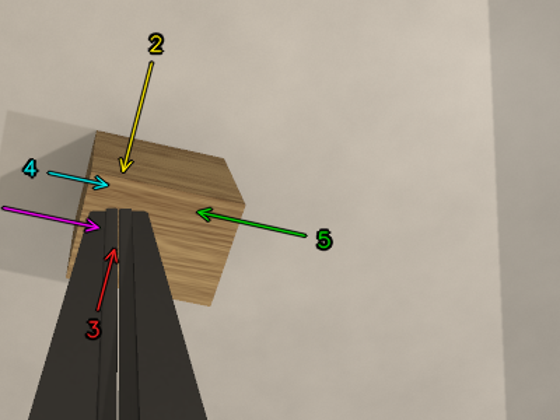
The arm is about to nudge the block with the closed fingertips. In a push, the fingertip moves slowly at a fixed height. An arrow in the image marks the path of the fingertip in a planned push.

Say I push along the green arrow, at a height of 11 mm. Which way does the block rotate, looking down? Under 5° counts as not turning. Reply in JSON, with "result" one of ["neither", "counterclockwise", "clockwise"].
{"result": "neither"}
